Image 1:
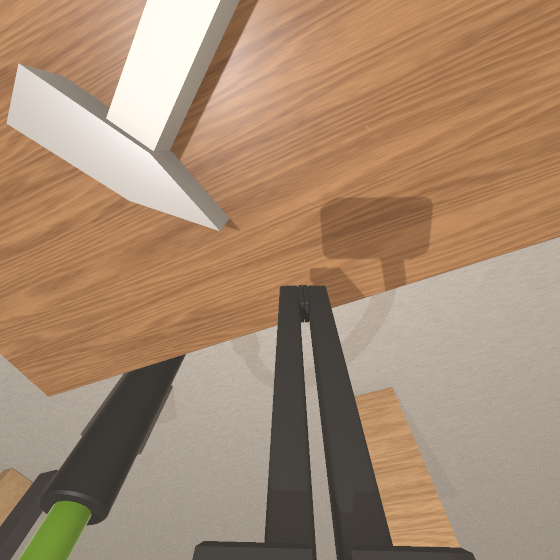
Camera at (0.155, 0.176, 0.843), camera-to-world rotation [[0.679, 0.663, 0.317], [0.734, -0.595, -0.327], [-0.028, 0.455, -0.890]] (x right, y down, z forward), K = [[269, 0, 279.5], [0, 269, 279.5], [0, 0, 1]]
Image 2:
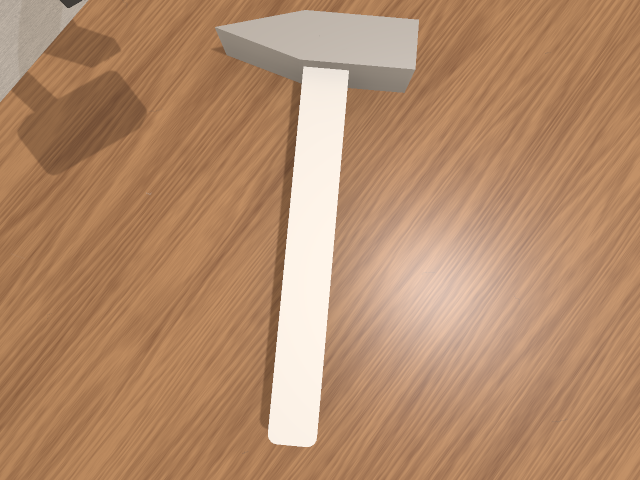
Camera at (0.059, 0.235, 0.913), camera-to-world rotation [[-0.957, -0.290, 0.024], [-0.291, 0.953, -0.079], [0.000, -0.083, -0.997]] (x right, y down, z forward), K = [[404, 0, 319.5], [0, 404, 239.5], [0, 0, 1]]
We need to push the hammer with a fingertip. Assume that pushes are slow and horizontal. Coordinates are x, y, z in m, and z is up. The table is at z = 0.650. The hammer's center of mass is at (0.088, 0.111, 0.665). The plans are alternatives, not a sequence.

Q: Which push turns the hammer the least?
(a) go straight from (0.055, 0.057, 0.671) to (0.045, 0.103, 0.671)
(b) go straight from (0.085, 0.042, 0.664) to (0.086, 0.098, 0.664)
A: (b)

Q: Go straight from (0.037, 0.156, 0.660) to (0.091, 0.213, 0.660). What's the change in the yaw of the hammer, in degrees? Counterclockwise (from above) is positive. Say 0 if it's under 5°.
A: -21

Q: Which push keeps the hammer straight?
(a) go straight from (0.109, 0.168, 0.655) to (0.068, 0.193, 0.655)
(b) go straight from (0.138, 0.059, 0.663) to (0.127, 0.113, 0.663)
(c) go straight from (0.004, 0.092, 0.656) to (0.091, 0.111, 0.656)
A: (c)
